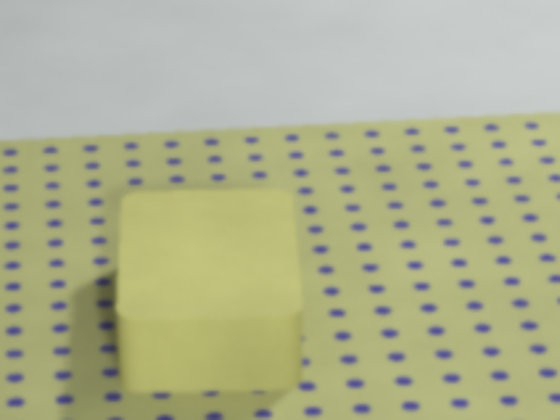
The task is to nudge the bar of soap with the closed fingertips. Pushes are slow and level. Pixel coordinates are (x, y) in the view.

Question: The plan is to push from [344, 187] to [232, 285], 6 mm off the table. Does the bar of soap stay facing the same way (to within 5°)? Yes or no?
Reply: Yes
